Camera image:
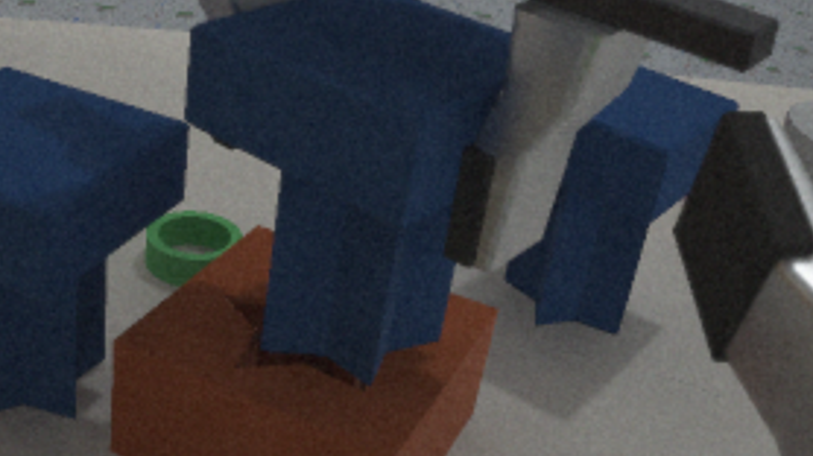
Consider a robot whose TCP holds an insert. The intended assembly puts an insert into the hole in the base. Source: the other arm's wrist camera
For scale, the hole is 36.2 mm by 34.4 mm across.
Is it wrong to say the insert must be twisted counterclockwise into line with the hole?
No
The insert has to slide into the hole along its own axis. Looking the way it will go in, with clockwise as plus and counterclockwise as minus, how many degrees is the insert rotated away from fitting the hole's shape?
+14°
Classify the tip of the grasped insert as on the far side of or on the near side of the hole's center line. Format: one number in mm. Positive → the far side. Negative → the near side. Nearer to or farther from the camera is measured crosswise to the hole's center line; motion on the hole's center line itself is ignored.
-2.4
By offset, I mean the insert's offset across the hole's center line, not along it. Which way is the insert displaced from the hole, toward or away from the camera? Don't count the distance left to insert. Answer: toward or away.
toward
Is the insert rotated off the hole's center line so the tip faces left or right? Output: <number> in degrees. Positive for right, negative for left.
0
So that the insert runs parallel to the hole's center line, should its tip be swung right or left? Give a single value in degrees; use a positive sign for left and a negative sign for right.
0
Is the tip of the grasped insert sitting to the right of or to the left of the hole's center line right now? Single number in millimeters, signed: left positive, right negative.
-5.9
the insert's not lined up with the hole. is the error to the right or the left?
to the right
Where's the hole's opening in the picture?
x=313, y=330
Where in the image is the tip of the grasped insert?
x=343, y=333
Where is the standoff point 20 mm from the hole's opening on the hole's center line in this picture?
x=325, y=244
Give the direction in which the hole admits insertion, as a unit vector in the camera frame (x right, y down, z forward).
[-0.09, 0.91, 0.40]
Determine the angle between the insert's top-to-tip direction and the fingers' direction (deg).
0
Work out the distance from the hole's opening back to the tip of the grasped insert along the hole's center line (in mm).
2.0
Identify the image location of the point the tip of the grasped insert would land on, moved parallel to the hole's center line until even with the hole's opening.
x=342, y=341
